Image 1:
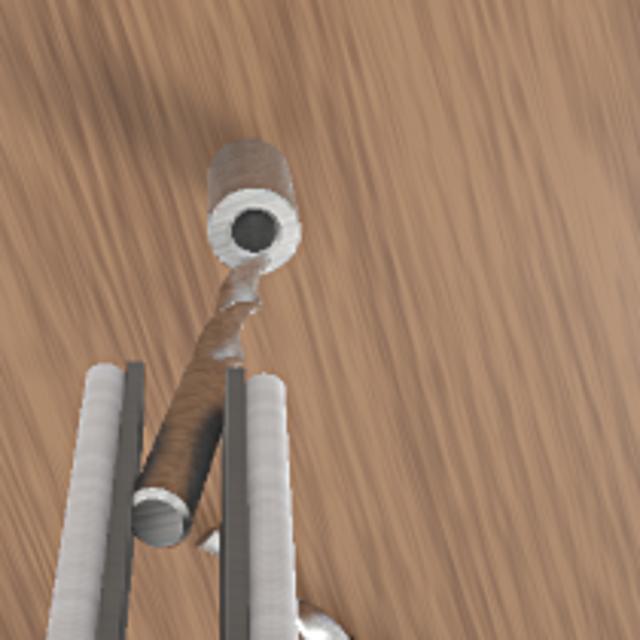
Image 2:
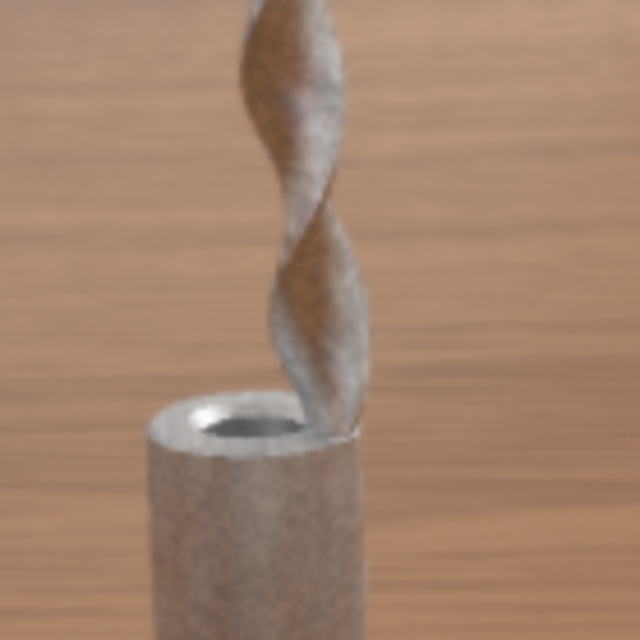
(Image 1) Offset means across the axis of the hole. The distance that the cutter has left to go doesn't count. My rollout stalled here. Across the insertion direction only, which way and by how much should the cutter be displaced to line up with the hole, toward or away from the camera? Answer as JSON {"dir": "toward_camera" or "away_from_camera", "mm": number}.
{"dir": "toward_camera", "mm": 5.2}
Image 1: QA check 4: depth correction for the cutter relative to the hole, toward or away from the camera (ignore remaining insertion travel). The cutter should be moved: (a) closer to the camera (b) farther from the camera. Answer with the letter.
a
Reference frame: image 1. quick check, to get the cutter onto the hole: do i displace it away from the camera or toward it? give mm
toward the camera, 5.2 mm
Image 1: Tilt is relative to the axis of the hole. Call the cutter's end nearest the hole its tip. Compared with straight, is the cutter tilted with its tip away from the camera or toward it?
It's tilted with its tip away from the camera.
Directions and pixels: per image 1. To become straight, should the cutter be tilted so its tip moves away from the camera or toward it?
It should be tilted so its tip moves toward the camera.
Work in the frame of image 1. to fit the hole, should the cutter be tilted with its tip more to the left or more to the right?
left
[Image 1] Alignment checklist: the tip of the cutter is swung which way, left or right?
right
